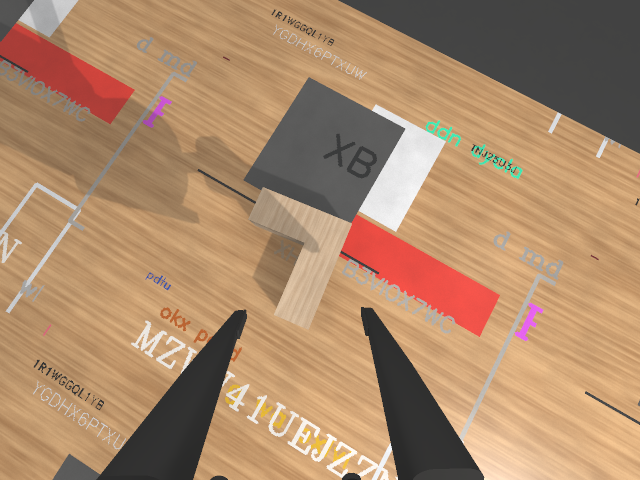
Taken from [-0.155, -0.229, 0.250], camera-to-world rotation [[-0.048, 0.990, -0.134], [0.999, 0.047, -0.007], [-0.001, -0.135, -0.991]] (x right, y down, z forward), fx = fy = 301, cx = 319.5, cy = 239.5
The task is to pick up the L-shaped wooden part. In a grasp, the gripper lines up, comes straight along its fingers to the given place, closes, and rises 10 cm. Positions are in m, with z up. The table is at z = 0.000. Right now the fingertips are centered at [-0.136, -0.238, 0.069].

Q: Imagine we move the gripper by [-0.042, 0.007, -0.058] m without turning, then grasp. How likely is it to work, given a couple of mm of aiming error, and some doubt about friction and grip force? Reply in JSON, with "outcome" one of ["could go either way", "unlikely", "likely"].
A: {"outcome": "likely"}

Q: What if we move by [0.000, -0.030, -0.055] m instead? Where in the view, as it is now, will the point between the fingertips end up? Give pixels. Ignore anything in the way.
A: [268, 302]

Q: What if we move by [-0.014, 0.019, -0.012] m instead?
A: [335, 289]

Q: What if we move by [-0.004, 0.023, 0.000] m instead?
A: [343, 307]

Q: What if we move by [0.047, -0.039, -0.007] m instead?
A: [234, 389]

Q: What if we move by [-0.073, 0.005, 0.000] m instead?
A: [318, 192]

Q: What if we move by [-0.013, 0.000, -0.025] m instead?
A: [306, 288]

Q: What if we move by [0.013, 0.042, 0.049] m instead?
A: [394, 359]

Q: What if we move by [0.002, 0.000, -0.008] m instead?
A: [304, 314]
